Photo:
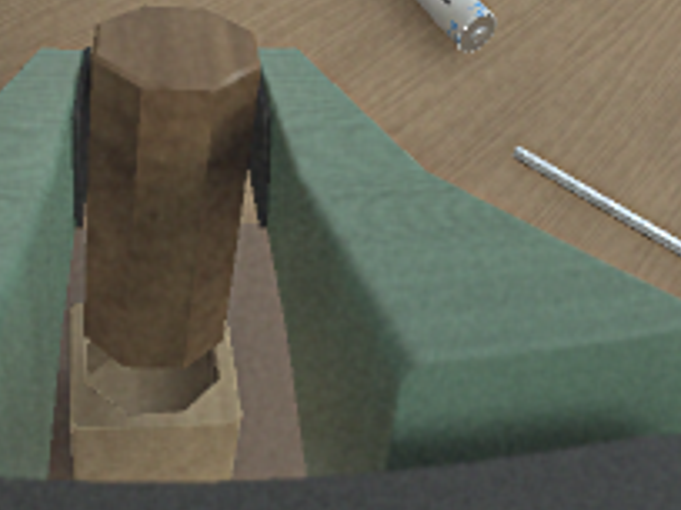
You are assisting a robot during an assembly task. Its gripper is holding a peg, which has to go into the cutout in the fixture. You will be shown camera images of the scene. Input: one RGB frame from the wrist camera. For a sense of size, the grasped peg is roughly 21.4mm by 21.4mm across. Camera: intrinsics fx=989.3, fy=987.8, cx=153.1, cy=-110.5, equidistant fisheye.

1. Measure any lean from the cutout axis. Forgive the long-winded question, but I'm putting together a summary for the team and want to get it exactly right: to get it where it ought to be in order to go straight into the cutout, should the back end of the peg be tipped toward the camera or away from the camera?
Toward
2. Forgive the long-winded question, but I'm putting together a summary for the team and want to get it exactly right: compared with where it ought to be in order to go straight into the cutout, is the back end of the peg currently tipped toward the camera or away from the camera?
Away
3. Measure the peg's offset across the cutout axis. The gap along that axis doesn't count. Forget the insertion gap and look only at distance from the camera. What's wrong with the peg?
Too close to the camera.
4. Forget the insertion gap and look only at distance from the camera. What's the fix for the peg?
Move it away from the camera.
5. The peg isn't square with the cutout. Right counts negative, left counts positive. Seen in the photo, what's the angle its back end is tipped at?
-2°
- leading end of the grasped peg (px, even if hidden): (153, 321)
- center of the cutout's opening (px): (151, 360)
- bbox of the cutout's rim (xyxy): [87, 311, 217, 412]
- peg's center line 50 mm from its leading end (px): (175, 49)
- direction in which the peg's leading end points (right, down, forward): [-0.06, 0.94, 0.34]
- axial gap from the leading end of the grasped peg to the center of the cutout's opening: 17 mm
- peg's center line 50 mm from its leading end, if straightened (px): (162, 71)
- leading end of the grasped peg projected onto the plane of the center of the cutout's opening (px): (150, 380)
